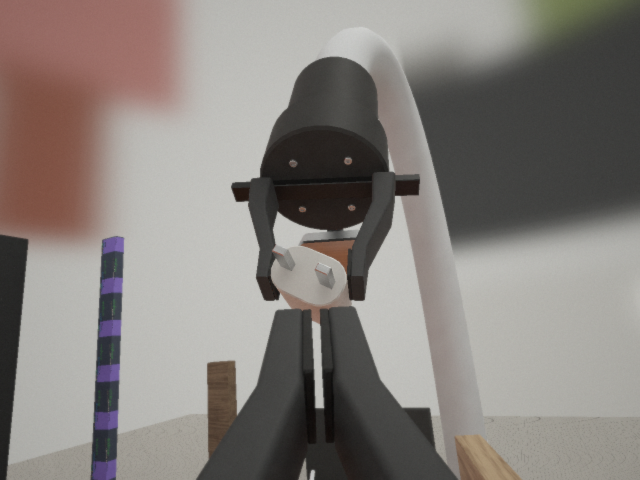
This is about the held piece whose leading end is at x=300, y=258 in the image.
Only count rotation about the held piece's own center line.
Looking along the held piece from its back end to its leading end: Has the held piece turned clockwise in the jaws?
No
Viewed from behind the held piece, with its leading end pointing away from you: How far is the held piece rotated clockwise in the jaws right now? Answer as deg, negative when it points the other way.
-25
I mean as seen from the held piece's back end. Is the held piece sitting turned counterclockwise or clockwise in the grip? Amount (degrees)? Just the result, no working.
Counterclockwise, 25°
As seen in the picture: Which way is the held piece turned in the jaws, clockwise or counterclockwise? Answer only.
Clockwise
